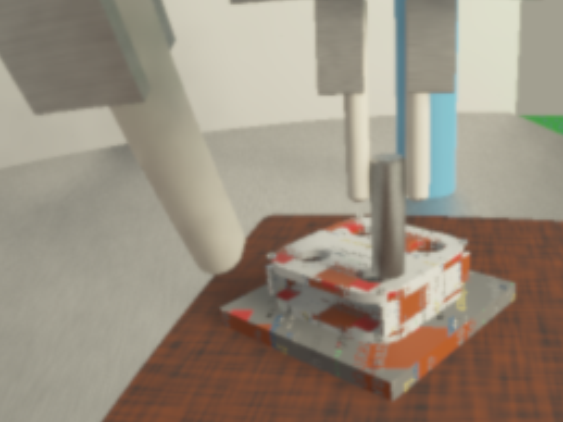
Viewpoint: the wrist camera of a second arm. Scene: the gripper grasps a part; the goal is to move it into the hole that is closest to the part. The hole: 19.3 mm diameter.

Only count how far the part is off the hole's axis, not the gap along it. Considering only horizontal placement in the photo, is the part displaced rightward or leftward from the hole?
It's displaced rightward.

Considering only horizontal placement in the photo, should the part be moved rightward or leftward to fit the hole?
It should be moved leftward.

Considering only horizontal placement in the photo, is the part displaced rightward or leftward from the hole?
It's displaced rightward.
